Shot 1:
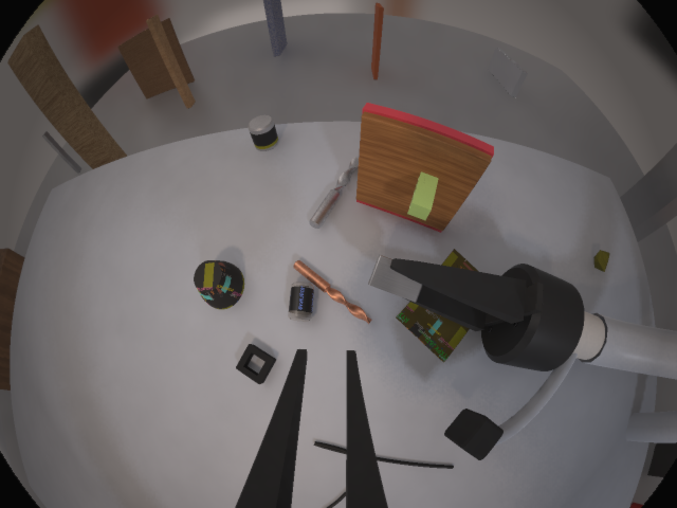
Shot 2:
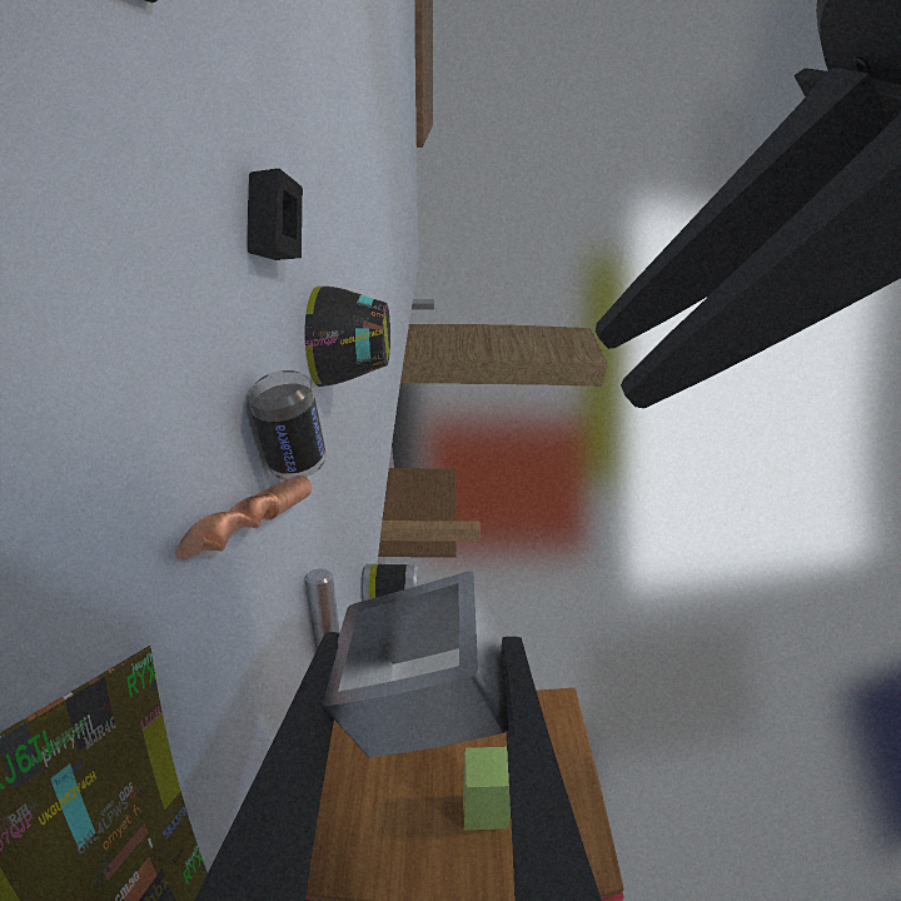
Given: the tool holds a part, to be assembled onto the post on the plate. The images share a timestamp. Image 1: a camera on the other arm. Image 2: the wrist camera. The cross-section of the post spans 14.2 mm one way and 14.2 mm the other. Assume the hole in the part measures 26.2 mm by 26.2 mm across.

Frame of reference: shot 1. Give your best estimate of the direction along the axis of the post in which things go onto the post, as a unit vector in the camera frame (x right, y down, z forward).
[0.38, -0.86, 0.34]
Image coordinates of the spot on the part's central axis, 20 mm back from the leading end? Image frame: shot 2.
(402, 635)
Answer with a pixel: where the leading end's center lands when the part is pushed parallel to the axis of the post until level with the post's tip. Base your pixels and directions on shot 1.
(413, 222)
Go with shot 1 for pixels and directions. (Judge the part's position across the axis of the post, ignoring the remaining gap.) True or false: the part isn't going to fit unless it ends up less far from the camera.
True
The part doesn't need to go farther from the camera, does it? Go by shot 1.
No, it doesn't.
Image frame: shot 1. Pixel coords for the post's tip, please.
(418, 212)
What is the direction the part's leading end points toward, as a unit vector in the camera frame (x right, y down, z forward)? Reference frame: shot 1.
[0.35, -0.94, -0.02]
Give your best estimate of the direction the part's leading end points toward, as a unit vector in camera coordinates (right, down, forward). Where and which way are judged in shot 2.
[0.36, 0.87, 0.34]
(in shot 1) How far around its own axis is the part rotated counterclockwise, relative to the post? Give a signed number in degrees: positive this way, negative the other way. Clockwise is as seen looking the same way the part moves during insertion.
-1
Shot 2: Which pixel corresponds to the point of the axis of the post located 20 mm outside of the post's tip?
(495, 728)
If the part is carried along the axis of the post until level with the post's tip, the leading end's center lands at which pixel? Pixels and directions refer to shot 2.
(438, 766)
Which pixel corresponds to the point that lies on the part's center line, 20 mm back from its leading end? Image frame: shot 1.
(390, 290)
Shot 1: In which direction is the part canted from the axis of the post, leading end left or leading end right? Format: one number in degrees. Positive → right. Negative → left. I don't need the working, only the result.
2
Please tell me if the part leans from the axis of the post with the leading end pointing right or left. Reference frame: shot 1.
right
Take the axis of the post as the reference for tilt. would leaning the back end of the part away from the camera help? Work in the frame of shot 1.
no
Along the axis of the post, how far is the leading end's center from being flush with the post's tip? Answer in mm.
35.9 mm
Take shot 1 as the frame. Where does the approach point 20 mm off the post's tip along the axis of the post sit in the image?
(412, 235)
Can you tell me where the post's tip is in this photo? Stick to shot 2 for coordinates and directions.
(490, 766)
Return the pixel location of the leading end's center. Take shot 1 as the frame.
(400, 263)
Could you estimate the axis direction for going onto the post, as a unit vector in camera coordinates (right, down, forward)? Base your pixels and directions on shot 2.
[0.00, 0.93, 0.36]
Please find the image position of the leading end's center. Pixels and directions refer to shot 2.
(437, 691)
